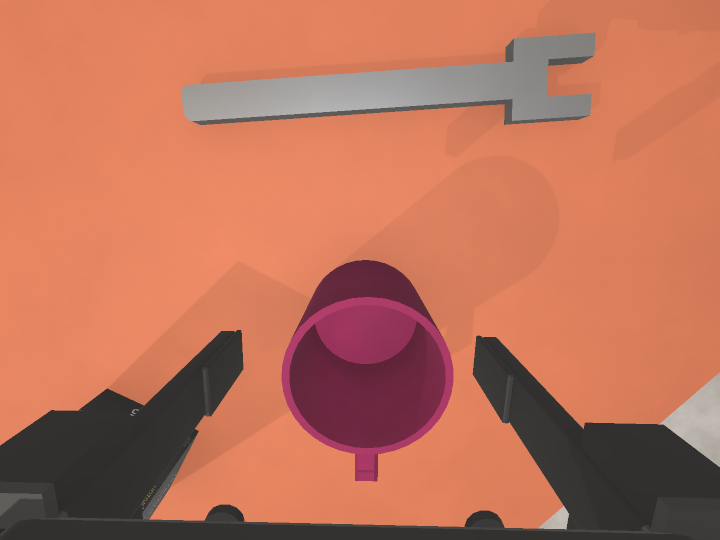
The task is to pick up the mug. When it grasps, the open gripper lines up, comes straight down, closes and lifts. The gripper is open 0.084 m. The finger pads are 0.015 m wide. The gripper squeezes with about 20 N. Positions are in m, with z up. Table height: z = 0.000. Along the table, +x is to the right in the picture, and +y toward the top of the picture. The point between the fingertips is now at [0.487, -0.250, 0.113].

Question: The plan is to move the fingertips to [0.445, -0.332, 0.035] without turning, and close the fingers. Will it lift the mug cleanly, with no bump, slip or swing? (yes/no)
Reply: no
